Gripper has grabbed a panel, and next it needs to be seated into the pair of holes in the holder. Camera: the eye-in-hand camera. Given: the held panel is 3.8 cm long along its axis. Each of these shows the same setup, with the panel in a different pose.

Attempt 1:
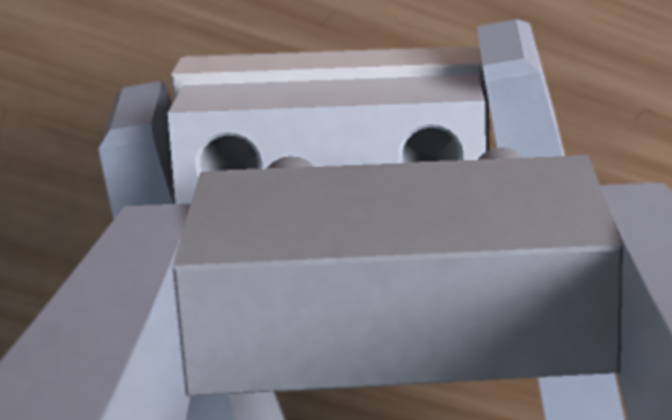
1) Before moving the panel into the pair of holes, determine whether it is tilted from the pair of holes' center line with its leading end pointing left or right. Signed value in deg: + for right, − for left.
-1
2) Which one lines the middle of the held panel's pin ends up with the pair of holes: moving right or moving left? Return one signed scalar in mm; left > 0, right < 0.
8.4
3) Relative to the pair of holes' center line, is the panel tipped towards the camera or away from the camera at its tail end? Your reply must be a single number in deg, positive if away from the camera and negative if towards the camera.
4
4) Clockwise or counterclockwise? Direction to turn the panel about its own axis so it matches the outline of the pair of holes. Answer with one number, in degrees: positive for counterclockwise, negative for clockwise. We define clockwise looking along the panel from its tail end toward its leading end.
0

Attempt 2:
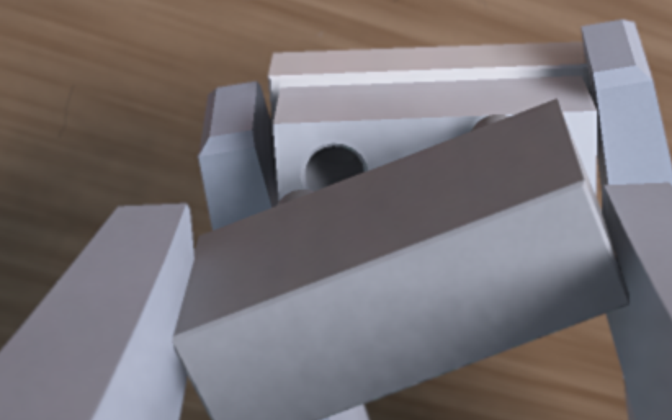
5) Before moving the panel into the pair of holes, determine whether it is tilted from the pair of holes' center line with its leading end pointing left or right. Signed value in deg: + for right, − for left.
1
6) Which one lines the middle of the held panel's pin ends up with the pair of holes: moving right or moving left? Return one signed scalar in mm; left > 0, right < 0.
-4.7
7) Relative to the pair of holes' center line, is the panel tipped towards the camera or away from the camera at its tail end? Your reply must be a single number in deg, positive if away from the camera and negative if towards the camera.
0
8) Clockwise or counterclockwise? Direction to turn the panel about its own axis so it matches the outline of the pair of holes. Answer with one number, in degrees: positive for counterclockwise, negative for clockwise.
-20
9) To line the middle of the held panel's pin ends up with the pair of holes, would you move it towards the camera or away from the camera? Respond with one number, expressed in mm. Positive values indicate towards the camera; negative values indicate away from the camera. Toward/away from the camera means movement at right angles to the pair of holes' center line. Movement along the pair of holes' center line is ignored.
-0.3

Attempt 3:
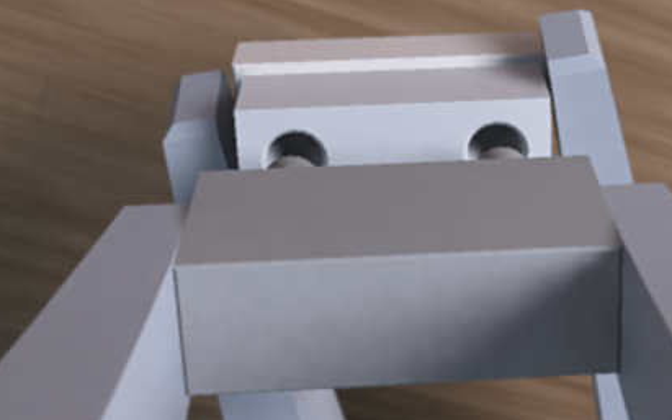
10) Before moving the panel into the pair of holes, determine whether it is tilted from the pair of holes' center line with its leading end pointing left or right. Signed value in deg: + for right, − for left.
0
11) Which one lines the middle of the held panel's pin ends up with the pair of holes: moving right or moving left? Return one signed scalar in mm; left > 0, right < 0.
0.0
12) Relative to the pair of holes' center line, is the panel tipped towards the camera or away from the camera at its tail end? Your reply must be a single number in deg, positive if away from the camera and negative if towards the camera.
0
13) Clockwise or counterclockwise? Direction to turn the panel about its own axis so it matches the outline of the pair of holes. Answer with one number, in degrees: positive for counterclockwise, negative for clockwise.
0
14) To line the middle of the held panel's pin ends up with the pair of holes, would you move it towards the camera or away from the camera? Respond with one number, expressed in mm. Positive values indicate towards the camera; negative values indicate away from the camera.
0.0

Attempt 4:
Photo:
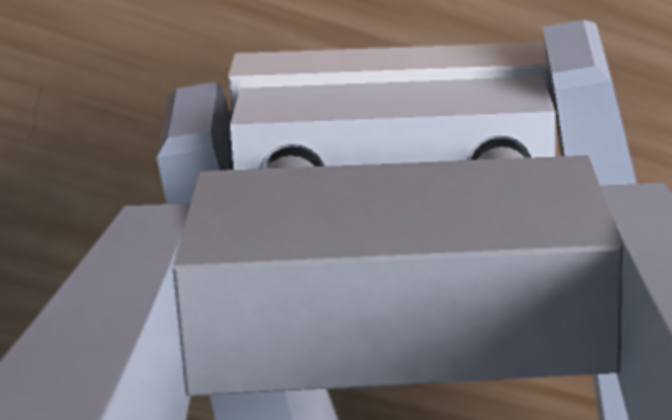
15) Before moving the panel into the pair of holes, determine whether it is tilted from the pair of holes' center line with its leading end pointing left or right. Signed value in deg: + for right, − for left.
0
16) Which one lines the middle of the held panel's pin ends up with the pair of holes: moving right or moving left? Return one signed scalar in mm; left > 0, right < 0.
0.0
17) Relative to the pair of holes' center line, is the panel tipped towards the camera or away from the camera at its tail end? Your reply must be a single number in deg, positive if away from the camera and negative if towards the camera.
0
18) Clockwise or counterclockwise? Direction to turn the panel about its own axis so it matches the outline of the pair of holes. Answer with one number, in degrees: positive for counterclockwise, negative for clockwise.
0
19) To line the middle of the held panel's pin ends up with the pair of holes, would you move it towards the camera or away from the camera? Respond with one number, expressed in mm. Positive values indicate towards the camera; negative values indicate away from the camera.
0.0

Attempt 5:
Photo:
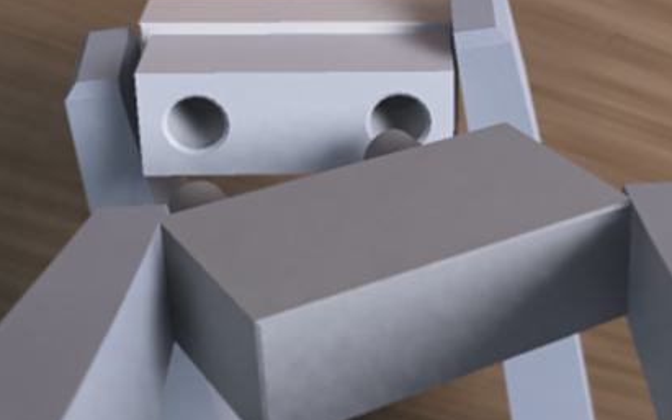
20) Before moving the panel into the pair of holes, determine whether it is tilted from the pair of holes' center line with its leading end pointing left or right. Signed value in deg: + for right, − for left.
-28
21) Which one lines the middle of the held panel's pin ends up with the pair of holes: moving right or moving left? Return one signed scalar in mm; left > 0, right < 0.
0.3
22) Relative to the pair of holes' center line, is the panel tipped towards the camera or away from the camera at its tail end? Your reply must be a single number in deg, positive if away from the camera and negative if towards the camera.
-5
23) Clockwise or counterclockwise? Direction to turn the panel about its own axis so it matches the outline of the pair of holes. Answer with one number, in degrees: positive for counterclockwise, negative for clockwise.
-2
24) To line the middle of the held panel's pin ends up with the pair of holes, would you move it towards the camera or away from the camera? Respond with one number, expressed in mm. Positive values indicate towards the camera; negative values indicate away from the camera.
2.1

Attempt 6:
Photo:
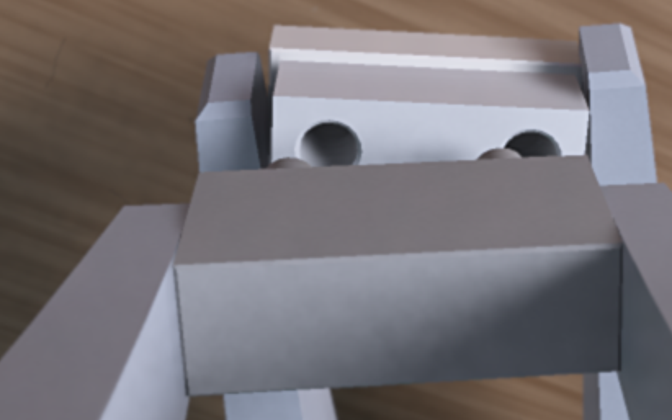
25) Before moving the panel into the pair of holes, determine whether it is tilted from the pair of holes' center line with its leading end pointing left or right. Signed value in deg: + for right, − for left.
-1
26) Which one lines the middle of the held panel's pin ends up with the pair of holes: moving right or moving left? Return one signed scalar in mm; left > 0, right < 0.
-4.5
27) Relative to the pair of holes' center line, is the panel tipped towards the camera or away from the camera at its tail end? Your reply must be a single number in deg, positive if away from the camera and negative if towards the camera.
-1
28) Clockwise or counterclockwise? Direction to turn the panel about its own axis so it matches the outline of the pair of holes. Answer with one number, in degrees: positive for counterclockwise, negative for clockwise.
-5
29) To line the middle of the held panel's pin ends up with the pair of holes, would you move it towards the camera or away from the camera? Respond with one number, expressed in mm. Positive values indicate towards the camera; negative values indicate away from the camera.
0.1

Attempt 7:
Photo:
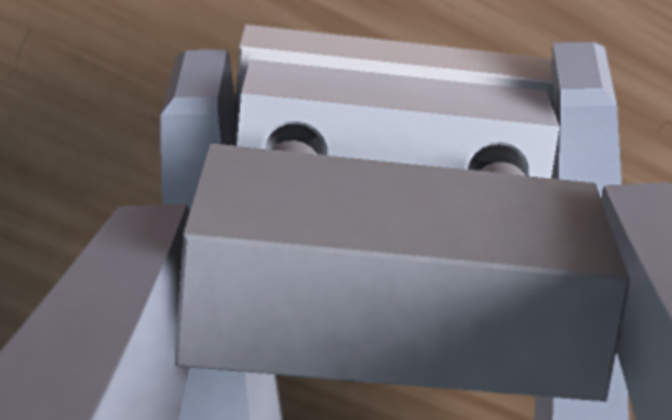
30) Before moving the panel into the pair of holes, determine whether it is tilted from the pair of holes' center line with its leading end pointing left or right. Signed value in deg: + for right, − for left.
0
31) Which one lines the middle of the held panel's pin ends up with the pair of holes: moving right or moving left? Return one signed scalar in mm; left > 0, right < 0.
0.0
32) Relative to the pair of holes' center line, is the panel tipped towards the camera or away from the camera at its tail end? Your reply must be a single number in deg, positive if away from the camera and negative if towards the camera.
0
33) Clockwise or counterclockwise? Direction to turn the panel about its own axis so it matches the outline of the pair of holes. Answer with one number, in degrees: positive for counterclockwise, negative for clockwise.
0
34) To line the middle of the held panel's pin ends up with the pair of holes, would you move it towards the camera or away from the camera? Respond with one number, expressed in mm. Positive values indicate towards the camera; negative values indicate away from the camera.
0.1

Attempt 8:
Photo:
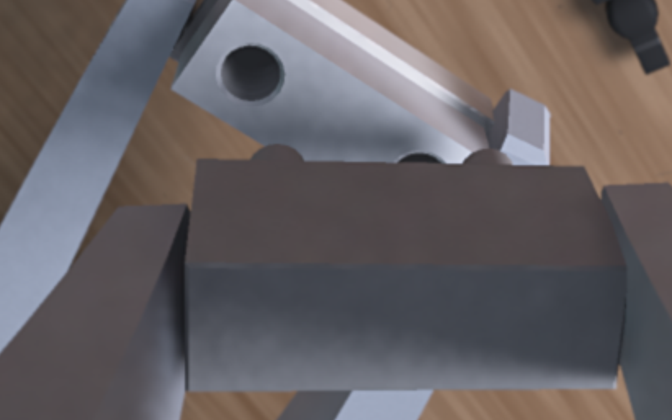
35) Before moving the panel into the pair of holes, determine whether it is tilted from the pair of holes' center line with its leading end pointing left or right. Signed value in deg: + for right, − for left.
-2
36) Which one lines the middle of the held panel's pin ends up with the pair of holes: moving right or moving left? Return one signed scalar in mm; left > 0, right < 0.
5.5
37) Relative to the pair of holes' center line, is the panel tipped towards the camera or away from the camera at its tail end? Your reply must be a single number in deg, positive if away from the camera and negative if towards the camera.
2
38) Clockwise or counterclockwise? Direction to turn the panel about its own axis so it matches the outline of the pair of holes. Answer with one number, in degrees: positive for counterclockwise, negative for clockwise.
-32
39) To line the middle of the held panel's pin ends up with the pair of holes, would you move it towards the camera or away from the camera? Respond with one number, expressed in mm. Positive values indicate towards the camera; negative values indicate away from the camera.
2.8
